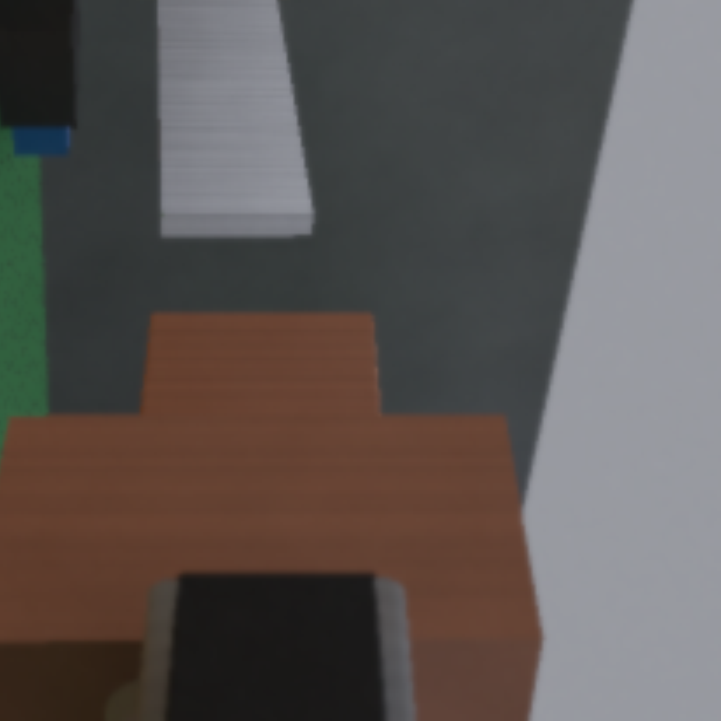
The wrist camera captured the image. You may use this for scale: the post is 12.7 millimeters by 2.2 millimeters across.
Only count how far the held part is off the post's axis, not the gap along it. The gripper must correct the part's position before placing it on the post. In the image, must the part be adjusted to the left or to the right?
To the left
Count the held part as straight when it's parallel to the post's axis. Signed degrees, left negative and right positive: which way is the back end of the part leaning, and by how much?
-4.8°
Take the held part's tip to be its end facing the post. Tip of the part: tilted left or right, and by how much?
Right by 4.8°
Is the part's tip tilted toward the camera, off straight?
Yes.
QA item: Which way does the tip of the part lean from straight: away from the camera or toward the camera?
The tip leans 2.0° toward the camera.
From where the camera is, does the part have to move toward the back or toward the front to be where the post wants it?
front
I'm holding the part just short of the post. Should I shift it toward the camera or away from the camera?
I should shift it toward the camera.
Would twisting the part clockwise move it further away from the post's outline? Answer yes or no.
No
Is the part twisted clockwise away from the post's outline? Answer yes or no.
No
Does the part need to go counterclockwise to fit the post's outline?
No
